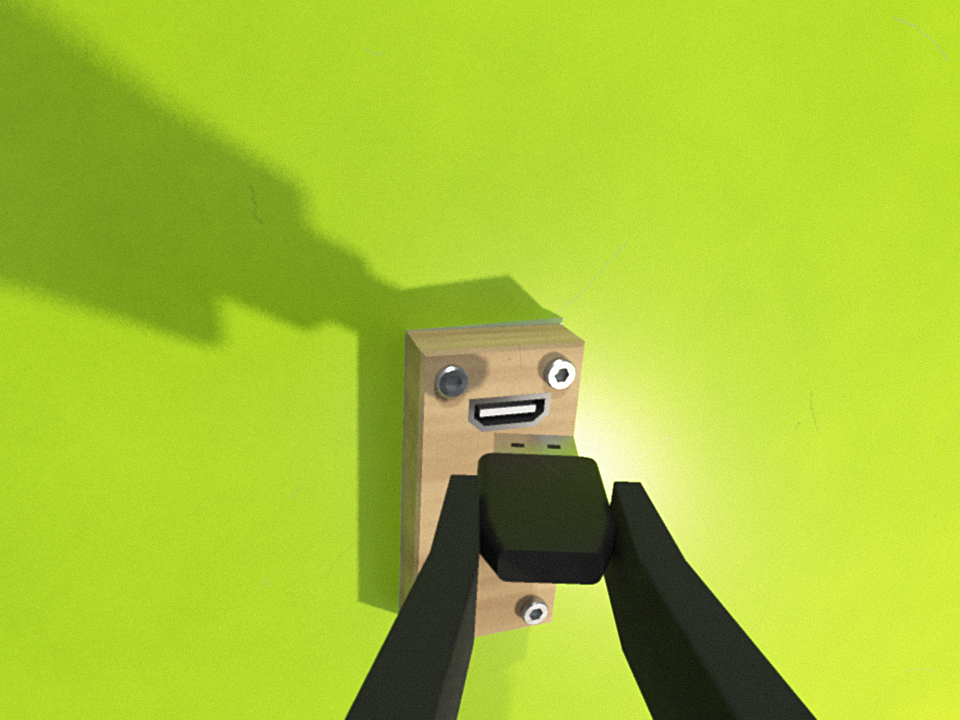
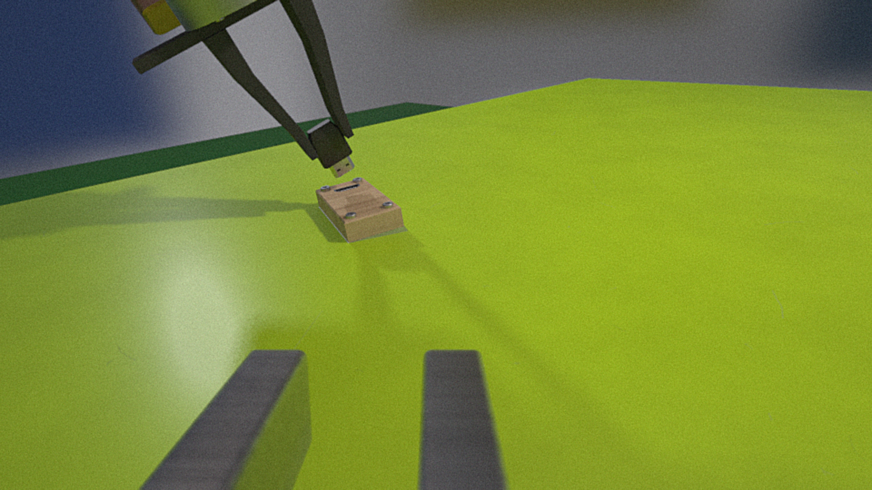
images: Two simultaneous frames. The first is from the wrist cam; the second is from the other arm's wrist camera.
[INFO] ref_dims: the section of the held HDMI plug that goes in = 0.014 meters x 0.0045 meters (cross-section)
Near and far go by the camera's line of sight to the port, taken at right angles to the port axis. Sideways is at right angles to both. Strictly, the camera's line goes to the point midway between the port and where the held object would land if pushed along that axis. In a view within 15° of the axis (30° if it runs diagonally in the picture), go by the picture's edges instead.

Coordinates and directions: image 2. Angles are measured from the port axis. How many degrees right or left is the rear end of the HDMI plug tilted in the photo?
17° left.
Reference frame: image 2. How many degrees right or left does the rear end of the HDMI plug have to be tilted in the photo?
17° right.
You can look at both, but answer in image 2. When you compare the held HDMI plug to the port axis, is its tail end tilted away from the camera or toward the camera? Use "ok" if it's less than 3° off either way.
toward
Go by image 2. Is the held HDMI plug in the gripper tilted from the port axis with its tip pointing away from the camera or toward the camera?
away
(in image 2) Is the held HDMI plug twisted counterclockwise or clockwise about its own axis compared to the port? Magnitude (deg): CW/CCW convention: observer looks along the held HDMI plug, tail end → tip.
1° counterclockwise
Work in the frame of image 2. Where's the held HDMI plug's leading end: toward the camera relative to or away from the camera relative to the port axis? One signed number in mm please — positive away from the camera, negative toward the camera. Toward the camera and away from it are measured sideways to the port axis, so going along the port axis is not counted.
-1.3
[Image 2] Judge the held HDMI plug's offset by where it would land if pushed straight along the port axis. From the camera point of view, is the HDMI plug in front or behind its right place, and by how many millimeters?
In front, 1.3 mm
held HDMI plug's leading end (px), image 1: [532, 444]
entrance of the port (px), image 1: [509, 412]
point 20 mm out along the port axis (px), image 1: [553, 463]
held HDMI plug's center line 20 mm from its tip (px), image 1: [542, 512]
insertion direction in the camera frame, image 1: [-0.32, -0.35, 0.88]
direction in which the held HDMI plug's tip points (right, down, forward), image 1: [-0.01, -0.40, 0.92]
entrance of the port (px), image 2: [347, 188]
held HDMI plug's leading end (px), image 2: [345, 172]
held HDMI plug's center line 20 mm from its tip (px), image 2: [329, 144]
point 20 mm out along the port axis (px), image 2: [340, 157]
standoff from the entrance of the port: 10.6 mm
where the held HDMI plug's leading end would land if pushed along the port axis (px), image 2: [348, 188]
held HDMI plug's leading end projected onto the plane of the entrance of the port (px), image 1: [511, 419]
